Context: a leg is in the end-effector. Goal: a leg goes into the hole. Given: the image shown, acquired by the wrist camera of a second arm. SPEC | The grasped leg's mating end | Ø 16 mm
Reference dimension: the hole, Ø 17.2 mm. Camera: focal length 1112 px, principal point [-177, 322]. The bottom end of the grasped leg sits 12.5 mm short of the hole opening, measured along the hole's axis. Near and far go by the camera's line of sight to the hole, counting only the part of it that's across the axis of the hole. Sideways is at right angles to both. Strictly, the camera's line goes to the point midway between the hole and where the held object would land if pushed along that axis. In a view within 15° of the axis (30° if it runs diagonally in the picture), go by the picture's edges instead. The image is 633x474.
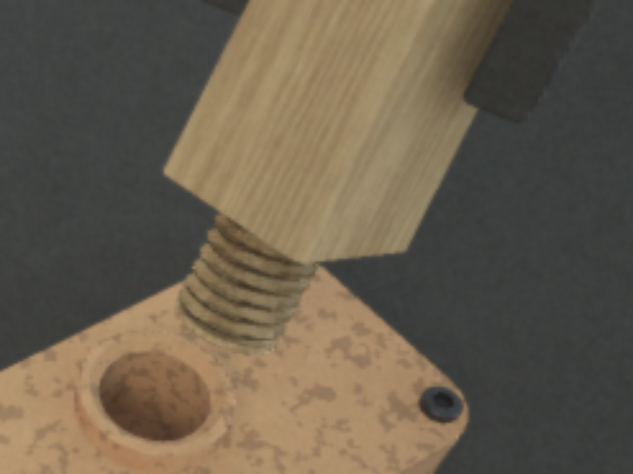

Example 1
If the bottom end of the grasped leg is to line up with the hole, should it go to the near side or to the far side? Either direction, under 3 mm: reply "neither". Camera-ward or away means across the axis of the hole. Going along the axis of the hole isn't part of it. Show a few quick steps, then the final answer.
Lower end at [223, 326], hole at [156, 388]
Gap along the axis ≈ 12.5 mm
Pushed straight in, it lands at [205, 375]
Its miss has a component of 28.0 px to the far side
Scale that way ≈ 5.07 px/mm
Offset = 28.0 / 5.07 = 5.5 mm
So: Near side
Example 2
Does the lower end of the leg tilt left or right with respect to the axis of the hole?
Left
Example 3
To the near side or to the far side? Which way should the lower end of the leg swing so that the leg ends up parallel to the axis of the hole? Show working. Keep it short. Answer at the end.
If it were straight, the leg would be seen about 41° from end-on
It's seen about 66° from end-on
Its top leans 66 - 41 = 25° to the far side, so its lower end points to the near side
So: Far side
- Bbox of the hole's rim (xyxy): [100, 345, 213, 434]
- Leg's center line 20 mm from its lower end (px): [283, 208]
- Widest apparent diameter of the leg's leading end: 102 px
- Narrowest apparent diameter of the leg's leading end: 40 px
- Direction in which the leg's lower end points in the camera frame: [-0.23, 0.82, 0.52]
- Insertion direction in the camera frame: [0.06, 0.62, 0.78]
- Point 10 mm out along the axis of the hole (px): [168, 350]
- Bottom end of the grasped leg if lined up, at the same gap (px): [171, 340]
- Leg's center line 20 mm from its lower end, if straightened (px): [257, 234]
